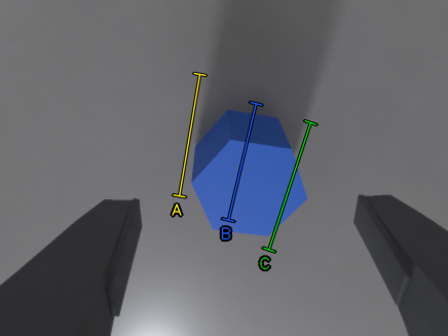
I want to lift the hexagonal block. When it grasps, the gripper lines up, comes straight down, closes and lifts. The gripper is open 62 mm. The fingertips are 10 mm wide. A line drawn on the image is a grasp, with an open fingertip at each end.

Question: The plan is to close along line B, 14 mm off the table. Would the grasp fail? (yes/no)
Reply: no
